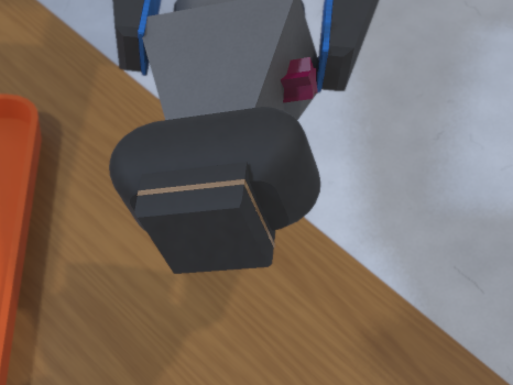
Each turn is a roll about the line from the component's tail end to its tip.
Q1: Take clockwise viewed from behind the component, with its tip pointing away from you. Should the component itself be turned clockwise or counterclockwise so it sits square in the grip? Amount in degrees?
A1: 19° counterclockwise
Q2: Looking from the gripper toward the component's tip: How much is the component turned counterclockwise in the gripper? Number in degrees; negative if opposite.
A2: -19
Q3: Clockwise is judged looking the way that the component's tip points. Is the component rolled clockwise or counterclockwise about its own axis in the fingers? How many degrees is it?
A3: 19° clockwise
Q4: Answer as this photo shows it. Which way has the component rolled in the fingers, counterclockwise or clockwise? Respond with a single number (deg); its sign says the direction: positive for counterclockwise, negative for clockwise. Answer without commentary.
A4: 19
